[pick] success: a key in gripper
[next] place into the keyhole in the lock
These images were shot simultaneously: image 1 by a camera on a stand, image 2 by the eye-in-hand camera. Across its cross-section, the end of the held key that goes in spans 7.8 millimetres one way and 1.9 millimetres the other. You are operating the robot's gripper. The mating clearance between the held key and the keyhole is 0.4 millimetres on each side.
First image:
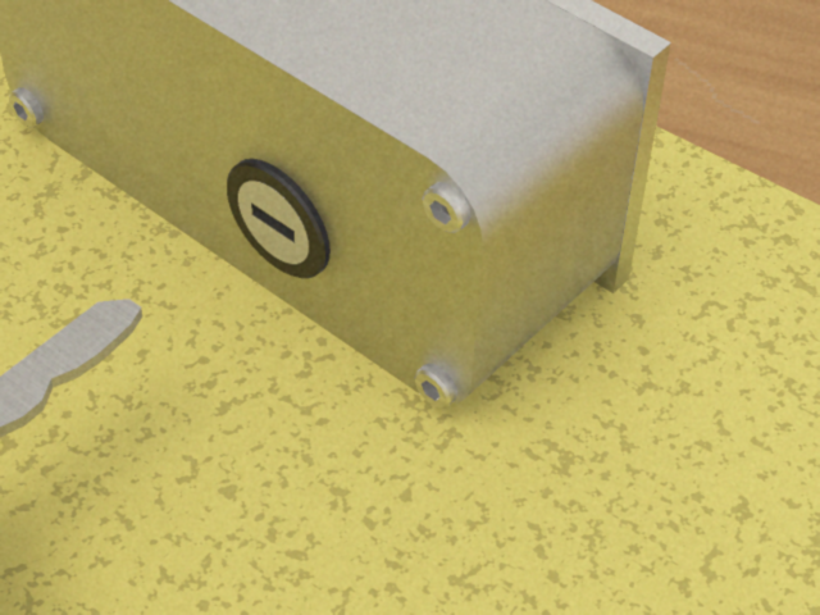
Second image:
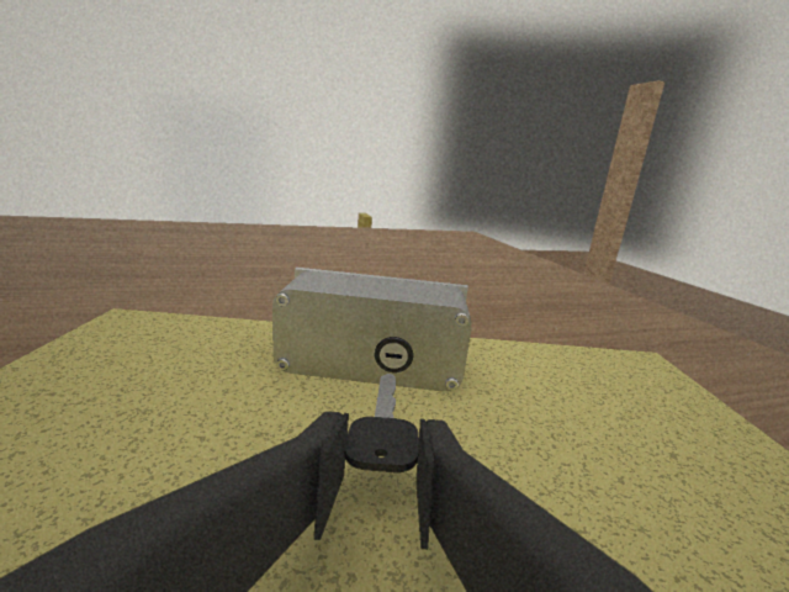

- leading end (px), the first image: (135,307)
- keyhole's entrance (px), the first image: (273,222)
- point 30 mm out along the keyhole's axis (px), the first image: (117,341)
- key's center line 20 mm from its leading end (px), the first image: (22,395)
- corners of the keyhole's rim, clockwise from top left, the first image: (251,202), (294,230), (295,243), (252,214)
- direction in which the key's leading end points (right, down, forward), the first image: [0.63, -0.56, 0.55]
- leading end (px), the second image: (390,375)
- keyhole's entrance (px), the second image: (393,355)
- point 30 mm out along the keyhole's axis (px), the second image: (387,388)
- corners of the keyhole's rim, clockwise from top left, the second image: (385,352), (402,354), (402,359), (384,357)
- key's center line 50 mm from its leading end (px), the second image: (381,454)
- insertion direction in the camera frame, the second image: [0.08, -0.32, 0.95]
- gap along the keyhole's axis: 26.4 mm
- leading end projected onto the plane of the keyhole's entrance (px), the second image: (395,348)
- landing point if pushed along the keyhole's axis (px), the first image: (274,204)
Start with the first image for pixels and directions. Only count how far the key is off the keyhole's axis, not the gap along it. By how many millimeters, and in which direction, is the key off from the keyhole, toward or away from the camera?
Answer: 3.4 mm toward the camera
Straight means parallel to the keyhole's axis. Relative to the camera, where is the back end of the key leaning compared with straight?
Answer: Toward the camera
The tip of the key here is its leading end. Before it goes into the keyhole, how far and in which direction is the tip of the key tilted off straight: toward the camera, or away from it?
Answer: 2° away from the camera
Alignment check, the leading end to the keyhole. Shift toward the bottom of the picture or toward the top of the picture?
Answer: down
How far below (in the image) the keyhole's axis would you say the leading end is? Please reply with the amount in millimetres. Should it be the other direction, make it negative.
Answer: -2.0
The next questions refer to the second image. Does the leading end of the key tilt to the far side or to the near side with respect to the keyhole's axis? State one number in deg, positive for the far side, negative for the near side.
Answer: 1
